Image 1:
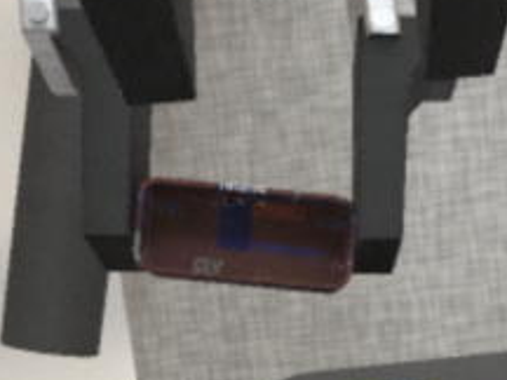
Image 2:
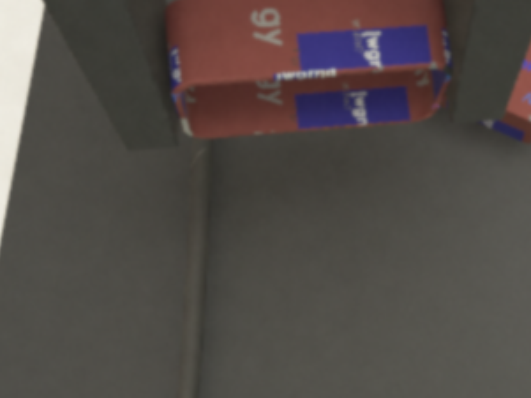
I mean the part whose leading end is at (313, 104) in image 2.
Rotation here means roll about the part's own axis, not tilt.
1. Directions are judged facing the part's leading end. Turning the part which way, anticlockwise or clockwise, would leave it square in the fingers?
anticlockwise
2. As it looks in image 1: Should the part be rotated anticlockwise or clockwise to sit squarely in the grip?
anticlockwise
